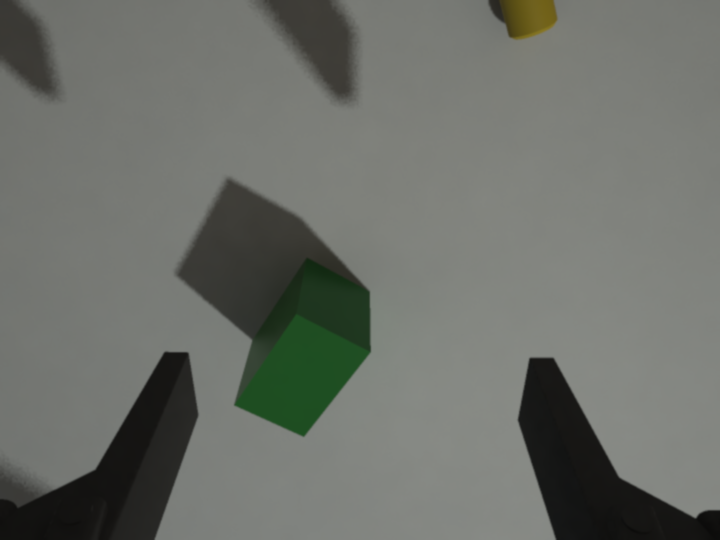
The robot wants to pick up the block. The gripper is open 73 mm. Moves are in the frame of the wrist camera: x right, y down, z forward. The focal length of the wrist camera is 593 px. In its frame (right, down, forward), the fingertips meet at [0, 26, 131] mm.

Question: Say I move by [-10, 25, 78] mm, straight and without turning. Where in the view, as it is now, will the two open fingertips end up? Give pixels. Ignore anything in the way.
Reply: [227, 414] and [434, 417]

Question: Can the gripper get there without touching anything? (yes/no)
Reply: yes
